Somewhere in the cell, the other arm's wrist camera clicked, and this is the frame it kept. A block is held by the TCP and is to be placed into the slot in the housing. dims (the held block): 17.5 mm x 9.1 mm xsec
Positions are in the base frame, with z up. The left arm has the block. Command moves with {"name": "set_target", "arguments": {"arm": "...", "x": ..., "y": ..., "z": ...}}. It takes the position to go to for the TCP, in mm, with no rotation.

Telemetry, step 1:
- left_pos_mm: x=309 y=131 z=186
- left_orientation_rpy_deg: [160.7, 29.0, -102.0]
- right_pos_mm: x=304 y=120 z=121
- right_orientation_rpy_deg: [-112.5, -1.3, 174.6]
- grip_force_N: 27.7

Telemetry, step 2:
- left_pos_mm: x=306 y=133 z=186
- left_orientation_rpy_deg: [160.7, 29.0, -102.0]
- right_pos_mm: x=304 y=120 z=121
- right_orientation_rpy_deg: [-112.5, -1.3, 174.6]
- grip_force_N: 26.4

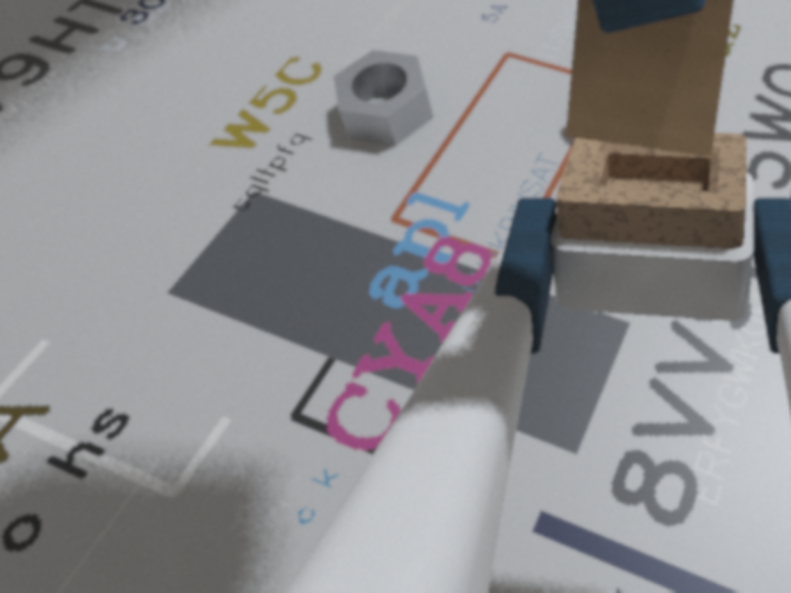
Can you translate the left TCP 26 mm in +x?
{"name": "set_target", "arguments": {"arm": "left", "x": 332, "y": 133, "z": 186}}
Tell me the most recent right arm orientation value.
[-112.5, -1.3, 174.6]
